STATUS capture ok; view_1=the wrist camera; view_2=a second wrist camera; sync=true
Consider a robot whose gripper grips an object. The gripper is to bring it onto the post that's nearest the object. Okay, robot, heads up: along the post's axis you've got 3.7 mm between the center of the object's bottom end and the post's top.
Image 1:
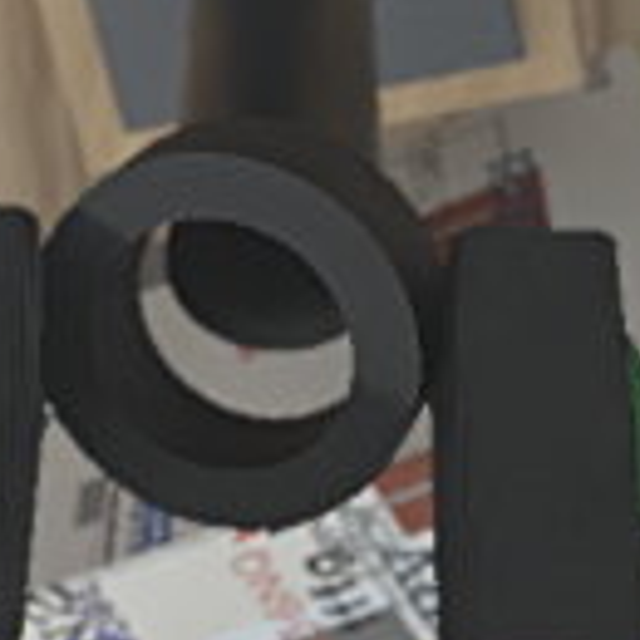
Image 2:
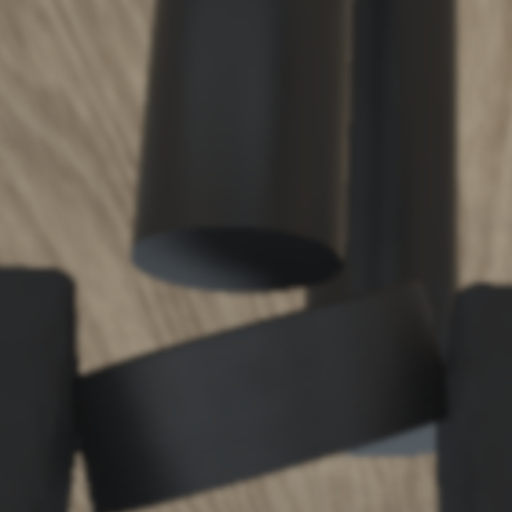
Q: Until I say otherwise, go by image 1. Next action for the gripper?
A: Swing the object's back end 16.4° right and 14.1° farther from the camera, pivoting on its leading end. Shift the object 0.8 mm right. Then push it straight on.
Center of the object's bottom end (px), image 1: [262, 299]
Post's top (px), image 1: [277, 263]
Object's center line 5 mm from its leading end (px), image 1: [232, 332]
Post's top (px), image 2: [236, 261]
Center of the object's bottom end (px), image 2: [246, 330]
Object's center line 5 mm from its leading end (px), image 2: [267, 423]
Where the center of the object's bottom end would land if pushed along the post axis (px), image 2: [250, 262]
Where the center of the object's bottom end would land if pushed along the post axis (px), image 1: [263, 260]
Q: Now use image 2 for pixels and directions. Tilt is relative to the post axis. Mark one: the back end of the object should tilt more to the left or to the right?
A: left
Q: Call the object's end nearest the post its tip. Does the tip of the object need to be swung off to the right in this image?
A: Yes.
